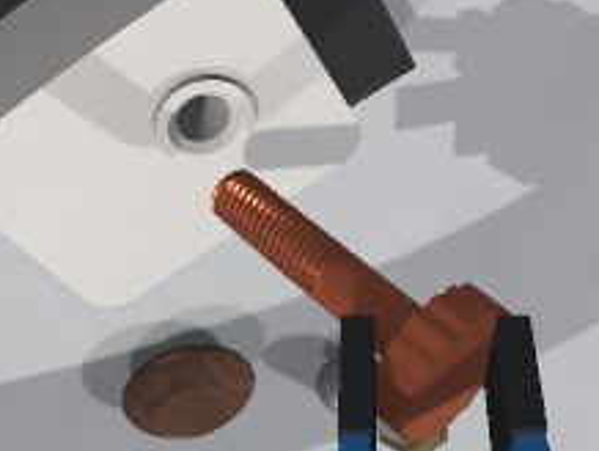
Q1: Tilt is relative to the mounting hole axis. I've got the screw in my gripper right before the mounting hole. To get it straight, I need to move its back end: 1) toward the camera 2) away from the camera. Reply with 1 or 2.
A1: 1

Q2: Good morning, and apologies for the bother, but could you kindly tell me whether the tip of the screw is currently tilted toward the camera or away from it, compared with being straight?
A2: Toward

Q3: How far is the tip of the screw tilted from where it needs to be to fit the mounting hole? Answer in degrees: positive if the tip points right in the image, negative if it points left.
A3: -22°

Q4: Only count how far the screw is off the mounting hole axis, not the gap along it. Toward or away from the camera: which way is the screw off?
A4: Away from the camera

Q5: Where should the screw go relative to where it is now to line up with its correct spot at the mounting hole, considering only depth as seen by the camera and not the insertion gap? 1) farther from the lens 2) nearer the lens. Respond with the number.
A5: 2

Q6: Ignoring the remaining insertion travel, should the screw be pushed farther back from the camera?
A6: No.
